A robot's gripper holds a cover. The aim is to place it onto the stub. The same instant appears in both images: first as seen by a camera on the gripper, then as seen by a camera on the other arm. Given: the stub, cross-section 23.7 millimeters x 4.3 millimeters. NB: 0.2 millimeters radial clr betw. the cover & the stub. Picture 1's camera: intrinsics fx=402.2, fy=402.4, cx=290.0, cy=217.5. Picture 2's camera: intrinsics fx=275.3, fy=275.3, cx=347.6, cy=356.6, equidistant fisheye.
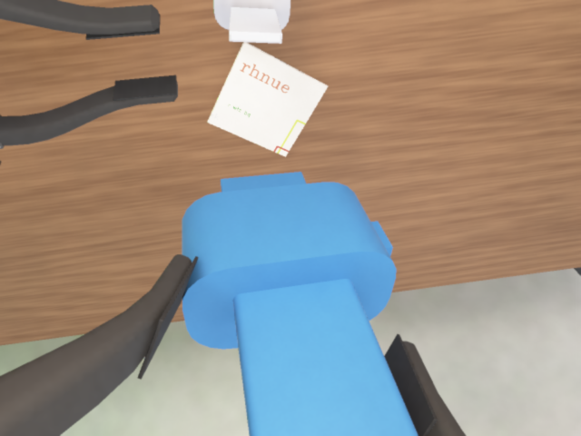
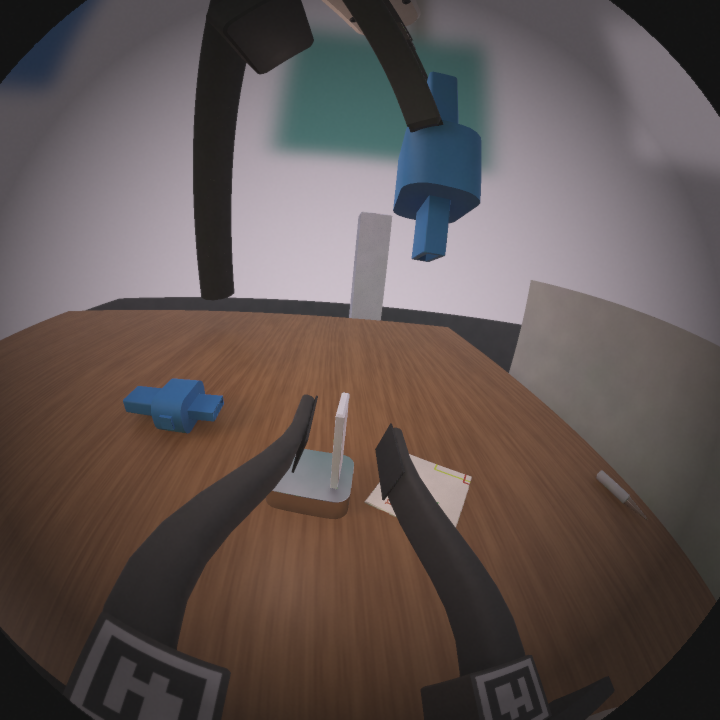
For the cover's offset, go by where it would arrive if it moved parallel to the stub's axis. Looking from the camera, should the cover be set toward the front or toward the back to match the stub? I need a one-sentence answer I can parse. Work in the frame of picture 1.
It should be set toward the front.
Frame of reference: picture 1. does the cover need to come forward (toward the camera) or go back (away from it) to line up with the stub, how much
forward, 29 mm
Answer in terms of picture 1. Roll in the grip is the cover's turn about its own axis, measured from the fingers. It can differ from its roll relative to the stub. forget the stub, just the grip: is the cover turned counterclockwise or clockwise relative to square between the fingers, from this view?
counterclockwise
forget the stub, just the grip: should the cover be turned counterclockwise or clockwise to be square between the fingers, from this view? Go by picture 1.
clockwise
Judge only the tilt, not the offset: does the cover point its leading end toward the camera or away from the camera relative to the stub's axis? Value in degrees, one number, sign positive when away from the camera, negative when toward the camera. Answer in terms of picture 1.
-2
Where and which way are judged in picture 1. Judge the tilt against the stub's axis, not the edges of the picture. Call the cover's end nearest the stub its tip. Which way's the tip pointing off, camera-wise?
Toward the camera.
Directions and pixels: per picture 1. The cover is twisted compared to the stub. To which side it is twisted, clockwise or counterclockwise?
Counterclockwise
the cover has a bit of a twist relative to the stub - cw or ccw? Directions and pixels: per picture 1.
ccw
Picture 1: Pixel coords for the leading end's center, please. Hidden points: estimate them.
[261, 185]
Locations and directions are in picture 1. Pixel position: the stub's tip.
[255, 38]
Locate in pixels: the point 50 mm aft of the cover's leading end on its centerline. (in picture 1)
[291, 296]
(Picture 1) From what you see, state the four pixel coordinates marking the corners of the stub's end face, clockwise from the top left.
[229, 32], [281, 34], [281, 43], [230, 41]
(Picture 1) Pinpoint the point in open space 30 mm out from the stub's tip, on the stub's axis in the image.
[258, 59]
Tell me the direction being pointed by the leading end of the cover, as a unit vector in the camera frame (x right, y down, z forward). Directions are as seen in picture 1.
[-0.21, -0.63, 0.75]
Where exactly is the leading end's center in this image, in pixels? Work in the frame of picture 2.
[426, 257]
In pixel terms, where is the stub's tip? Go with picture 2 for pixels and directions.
[343, 402]
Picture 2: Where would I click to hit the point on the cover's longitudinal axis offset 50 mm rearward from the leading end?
[435, 155]
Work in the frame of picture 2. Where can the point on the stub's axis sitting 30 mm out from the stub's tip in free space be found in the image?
[348, 346]
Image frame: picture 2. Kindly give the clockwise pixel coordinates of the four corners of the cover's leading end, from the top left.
[411, 259], [423, 252], [445, 256], [428, 262]
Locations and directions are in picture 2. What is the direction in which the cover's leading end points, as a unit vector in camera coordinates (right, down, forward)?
[-0.12, 0.96, 0.25]
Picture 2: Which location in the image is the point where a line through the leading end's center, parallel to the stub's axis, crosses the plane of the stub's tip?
[401, 409]
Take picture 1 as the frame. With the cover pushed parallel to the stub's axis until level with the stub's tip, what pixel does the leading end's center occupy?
[255, 101]
